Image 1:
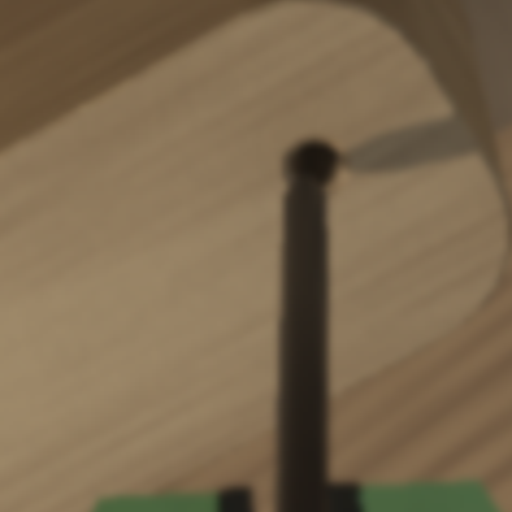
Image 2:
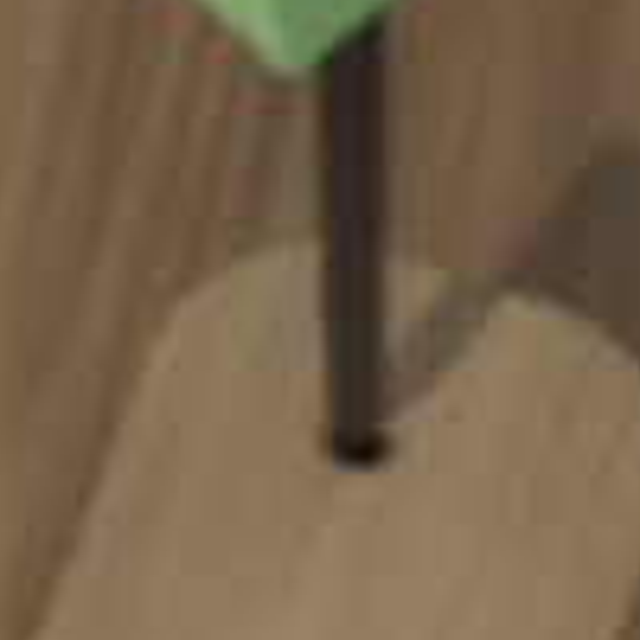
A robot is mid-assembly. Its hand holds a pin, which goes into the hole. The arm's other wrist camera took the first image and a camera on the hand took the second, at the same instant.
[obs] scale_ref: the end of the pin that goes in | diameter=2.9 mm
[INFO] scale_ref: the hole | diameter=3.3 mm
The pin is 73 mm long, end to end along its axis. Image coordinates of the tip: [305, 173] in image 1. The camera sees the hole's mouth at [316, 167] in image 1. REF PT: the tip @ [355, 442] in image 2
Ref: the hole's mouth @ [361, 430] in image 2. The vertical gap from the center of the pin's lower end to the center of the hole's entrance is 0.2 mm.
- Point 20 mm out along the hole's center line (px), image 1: [327, 306]
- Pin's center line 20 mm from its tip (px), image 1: [304, 313]
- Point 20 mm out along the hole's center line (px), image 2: [369, 229]
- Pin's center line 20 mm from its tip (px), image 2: [352, 251]
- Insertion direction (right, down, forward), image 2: [-0.02, 0.34, 0.94]
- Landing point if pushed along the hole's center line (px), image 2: [355, 444]
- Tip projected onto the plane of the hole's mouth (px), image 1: [305, 172]
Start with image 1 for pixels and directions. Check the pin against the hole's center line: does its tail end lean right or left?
Left
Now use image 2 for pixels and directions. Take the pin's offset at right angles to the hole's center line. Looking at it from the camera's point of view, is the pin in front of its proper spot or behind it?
front
